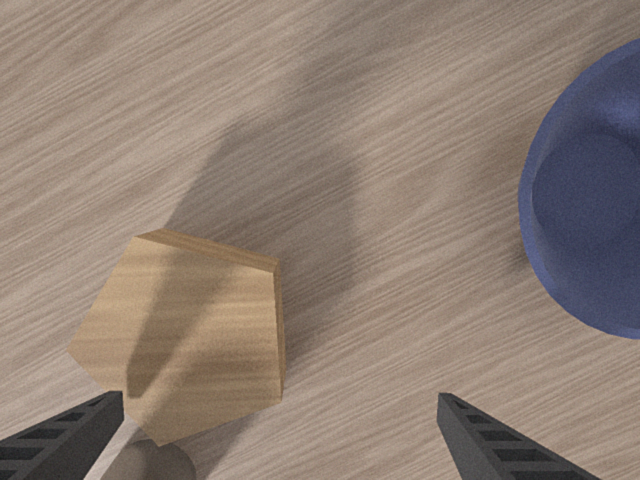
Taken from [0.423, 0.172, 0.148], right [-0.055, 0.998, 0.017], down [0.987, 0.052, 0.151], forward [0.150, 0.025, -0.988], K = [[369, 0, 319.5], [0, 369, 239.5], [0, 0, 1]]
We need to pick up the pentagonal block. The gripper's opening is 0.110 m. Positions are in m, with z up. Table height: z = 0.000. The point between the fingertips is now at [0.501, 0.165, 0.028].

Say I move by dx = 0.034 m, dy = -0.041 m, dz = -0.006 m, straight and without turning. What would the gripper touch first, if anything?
Nothing

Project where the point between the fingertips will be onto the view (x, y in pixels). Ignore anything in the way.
[172, 475]
